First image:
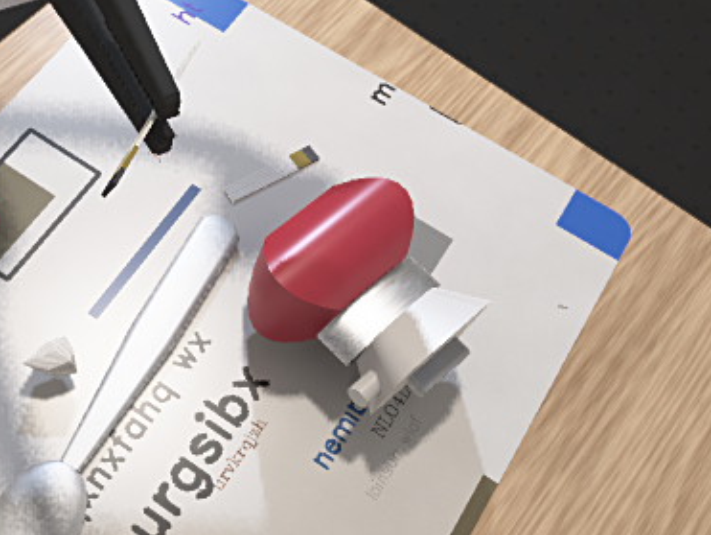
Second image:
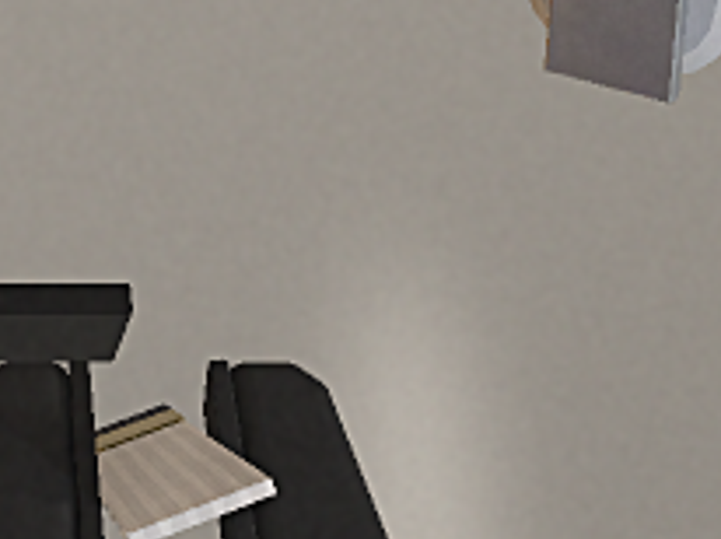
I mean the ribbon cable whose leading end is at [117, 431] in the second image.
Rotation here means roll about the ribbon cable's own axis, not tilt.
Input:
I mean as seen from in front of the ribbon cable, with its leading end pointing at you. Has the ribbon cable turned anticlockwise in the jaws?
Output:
No
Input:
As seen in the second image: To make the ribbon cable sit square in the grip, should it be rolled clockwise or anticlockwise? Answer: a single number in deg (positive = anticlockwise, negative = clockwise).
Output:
-19
